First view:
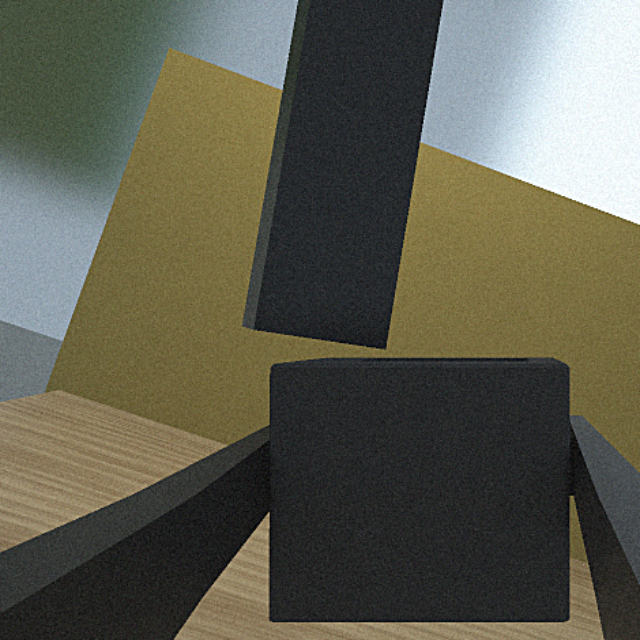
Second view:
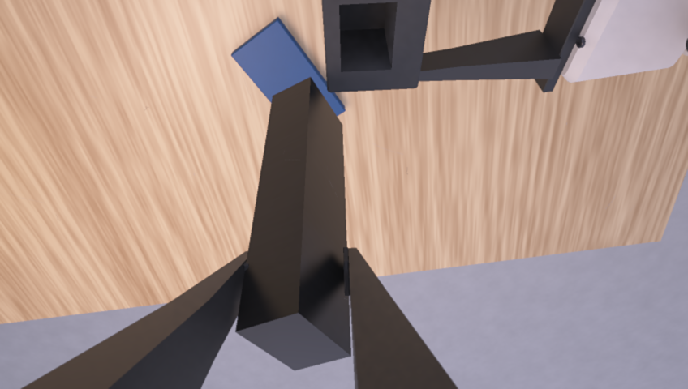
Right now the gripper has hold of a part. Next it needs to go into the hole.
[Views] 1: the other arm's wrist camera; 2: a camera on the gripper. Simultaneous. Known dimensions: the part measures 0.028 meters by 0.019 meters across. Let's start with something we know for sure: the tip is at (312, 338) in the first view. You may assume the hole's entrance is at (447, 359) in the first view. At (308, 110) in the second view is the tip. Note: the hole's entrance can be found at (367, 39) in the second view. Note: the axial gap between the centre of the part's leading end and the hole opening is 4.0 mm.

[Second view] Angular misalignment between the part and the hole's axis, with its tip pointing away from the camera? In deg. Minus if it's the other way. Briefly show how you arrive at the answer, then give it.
If it were straight, the part would be seen about 44° from end-on
It's seen about 35° from end-on
Its back end leans 44 - 35 = 9° nearer to the camera, so its tip points further from the camera
Answer: 9

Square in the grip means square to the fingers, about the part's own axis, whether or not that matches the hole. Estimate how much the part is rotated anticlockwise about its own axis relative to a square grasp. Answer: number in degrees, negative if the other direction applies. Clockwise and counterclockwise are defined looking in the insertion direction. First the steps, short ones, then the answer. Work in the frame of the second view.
Across its tip, its midline runs from (290, 119) to (327, 101)
Square in the fingers, that would run from (287, 111) to (330, 109)
So it's rolled about 27° anticlockwise
Answer: 27

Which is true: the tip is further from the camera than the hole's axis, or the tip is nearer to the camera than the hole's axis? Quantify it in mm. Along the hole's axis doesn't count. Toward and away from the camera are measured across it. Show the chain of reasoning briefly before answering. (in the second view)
The second view: tip at (308, 110), hole at (367, 39)
The first view: tip at (312, 338), hole at (447, 359)
Let g be the gap along the axis, d the offset away from the second view's camera, and s the offset to the right in the second view
s ≈ -25.9 mm
In the second view it looks 25.2 mm out along the axis: 0.58 g + 0.81 d + 0.1 s = 25.2
In the first view it looks 4.8 mm out along the axis: 1.0 g - 0.03 s = 4.8
Solving: g = 4.0 mm, d = 31.4 mm
Answer: 31.4 mm further

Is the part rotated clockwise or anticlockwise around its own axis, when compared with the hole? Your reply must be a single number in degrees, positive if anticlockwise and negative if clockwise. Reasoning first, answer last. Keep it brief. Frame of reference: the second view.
Across its tip, its midline runs from (290, 119) to (327, 101)
Matched to the hole, that would run from (287, 111) to (330, 109)
So it's rolled about 27° anticlockwise
Answer: 27

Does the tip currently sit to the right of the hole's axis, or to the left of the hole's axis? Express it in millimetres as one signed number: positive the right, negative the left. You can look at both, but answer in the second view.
-25.9

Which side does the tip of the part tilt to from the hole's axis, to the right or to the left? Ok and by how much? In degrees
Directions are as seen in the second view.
1° right

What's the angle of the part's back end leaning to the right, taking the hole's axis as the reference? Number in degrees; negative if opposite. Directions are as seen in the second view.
-1

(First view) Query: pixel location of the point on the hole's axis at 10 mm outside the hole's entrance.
(447, 306)

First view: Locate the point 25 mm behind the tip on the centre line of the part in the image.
(331, 227)

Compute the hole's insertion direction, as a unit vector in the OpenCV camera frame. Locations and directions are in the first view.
[0.00, 1.00, -0.01]

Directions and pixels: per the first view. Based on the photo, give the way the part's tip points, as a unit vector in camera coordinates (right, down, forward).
[-0.16, 0.99, -0.04]

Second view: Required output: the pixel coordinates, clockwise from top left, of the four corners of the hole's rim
(339, 4), (397, 2), (391, 69), (340, 72)

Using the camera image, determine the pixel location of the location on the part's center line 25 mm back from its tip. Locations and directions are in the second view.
(306, 146)

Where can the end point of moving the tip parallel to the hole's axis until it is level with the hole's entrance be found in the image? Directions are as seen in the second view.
(308, 104)

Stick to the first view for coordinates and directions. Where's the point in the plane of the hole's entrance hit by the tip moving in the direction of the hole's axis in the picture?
(312, 356)

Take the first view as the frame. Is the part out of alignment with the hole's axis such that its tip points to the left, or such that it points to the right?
left

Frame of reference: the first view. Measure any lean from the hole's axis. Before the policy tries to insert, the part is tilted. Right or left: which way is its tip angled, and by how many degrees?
Left, 9 degrees
